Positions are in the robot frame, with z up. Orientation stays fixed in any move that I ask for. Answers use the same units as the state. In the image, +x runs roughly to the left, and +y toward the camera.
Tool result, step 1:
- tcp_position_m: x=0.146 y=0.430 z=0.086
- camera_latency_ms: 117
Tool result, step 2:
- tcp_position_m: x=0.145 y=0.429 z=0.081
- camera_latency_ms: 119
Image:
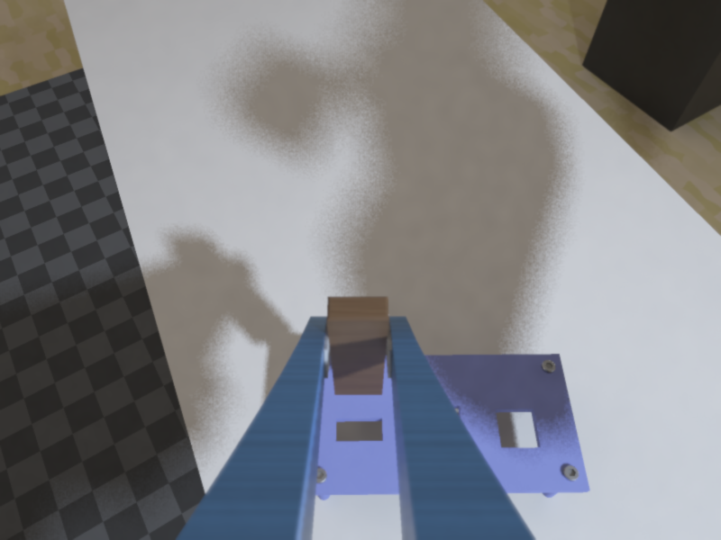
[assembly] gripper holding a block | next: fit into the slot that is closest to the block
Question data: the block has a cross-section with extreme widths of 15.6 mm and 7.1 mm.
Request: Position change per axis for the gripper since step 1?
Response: x=-0.001 y=-0.001 z=-0.005

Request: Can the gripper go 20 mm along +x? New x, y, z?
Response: x=0.165 y=0.429 z=0.081

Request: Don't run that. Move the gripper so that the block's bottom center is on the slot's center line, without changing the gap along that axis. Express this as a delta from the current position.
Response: x=0.000 y=0.008 z=0.000
